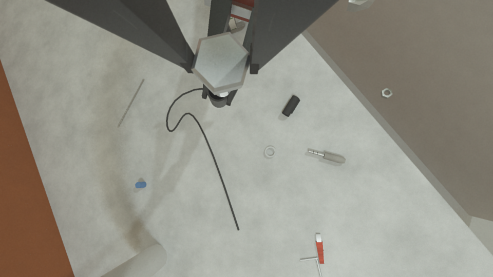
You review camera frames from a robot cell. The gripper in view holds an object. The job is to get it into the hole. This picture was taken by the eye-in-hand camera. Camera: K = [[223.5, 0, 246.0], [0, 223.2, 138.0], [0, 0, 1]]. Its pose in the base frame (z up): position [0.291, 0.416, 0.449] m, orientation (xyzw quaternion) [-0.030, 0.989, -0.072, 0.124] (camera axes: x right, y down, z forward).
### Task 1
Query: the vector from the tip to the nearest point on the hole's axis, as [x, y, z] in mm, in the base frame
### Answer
[4.4, 0.7, 1.5]

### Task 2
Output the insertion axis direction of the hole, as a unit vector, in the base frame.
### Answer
[0.34, -0.15, -0.93]

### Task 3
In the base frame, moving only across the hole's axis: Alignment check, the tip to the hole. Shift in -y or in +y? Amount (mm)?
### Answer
1 mm +y

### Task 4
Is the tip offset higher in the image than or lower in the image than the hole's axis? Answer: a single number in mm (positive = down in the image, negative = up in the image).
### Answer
0

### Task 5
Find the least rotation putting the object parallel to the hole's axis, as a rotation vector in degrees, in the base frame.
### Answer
[3, 1, 1]

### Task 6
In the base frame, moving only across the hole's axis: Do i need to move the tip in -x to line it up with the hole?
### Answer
no

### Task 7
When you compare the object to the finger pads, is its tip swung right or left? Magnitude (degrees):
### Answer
6° left

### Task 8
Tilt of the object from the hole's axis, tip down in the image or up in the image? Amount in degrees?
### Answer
3° up

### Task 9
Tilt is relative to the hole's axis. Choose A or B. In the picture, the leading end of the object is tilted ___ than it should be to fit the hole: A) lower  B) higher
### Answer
B

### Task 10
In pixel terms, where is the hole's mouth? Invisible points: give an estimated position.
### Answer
(217, 90)

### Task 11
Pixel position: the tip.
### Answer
(221, 87)

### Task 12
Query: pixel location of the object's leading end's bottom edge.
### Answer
(221, 96)

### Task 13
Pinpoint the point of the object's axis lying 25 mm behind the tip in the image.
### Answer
(221, 84)

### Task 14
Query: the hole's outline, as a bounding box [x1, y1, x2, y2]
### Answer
[208, 81, 227, 99]

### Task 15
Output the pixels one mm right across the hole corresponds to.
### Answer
0.9

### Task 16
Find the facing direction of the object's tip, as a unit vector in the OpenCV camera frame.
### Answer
[-0.11, -0.08, 0.99]

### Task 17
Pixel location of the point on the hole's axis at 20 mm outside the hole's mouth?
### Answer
(217, 86)

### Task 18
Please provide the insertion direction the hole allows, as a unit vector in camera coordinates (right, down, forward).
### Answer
[-0.10, -0.03, 0.99]

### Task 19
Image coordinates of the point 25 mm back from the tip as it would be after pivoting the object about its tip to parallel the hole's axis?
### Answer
(221, 82)

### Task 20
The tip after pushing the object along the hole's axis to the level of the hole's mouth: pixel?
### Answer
(222, 90)
